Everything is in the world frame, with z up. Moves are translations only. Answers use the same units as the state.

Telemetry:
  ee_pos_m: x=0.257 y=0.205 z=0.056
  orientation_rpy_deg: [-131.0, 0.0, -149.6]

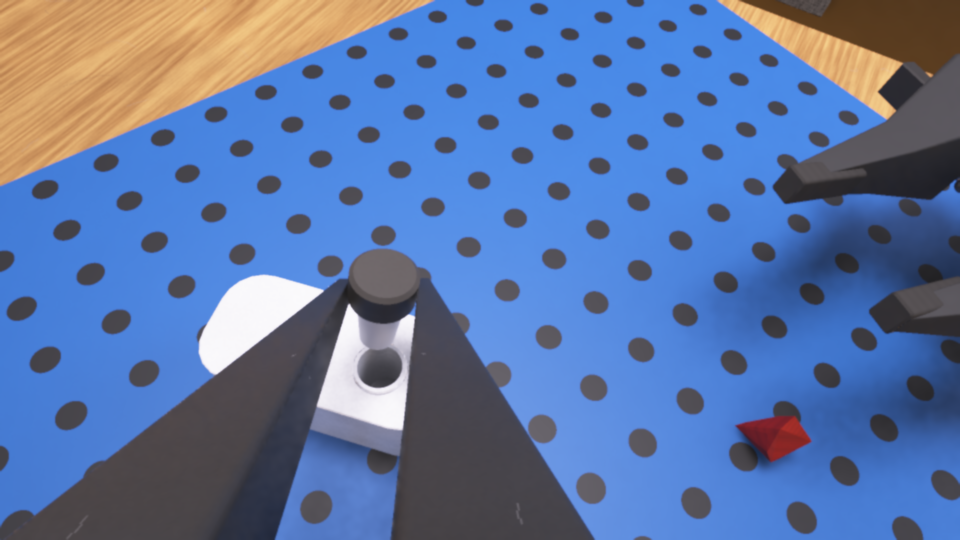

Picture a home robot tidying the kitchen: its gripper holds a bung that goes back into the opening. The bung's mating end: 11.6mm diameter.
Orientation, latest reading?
[-131.0, 0.0, -149.6]

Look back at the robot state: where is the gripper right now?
x=0.257 y=0.205 z=0.056

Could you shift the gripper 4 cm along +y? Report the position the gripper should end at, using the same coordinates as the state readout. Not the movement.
x=0.257 y=0.245 z=0.056
